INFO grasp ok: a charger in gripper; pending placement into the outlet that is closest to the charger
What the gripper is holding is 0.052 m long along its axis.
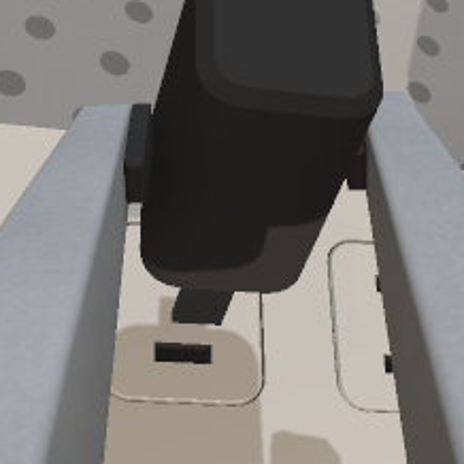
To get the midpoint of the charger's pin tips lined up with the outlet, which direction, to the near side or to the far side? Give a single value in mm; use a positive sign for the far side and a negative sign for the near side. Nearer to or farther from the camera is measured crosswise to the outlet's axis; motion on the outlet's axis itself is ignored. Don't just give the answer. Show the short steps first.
Leading end at [195, 276], outlet at [183, 310]
Gap along the axis ≈ 8.8 mm
Pushed straight in, it lands at [182, 311]
Its miss has a component of 1.4 px to the near side
Scale that way ≈ 6.55 px/mm
Offset = 1.4 / 6.55 = 0.2 mm
=> +0.2
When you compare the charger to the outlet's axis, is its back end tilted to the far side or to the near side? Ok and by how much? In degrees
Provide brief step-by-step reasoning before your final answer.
Leading end at [195, 276]
50 mm back along its center line: [288, 24]
If it were straight, that would be at [290, 24]
The difference has a component of 1.3 px to the near side
At about 6.81 px/mm, that's 1.3 / 6.81 = 0.2 mm
Its back end leans asin(0.2 / 50) = 0° that way
=> 0 deg
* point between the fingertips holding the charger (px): [245, 116]
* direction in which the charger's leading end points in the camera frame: [-0.30, 0.67, 0.68]
